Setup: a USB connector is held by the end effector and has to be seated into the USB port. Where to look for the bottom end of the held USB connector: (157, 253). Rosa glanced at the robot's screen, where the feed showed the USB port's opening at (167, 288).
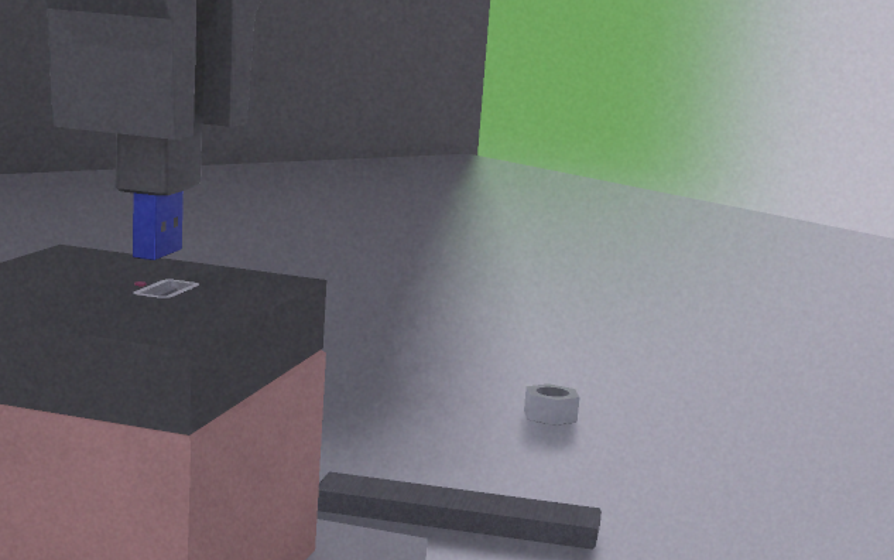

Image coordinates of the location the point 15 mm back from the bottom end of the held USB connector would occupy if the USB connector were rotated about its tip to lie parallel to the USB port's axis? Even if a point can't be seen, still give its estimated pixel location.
(159, 171)
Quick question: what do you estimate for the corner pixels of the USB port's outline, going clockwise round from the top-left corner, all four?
(138, 293), (169, 280), (194, 284), (164, 297)
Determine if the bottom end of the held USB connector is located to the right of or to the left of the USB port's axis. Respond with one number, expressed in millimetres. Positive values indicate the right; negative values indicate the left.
-2
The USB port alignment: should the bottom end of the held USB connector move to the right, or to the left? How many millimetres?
Right, 2 mm
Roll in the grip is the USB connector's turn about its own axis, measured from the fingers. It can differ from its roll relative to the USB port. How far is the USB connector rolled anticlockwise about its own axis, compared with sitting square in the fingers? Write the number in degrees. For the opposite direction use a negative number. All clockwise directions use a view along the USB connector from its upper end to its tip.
0
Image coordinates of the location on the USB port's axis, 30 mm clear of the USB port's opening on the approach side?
(170, 123)
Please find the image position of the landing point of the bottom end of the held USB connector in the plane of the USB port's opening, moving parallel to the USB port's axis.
(156, 286)
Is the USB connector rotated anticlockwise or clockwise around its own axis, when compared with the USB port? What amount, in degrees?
Anticlockwise, 2 deg
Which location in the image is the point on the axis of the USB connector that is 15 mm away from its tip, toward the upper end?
(159, 171)
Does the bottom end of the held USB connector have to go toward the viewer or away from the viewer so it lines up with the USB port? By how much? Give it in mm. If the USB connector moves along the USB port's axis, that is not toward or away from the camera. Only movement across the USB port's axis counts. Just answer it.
Toward, 1 mm
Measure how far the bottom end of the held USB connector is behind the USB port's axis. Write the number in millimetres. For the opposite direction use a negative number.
1
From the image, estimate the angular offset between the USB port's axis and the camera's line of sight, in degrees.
77 deg
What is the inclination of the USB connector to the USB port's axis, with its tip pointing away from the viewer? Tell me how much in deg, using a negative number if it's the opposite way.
0
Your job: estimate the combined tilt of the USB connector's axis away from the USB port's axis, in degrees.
0 deg
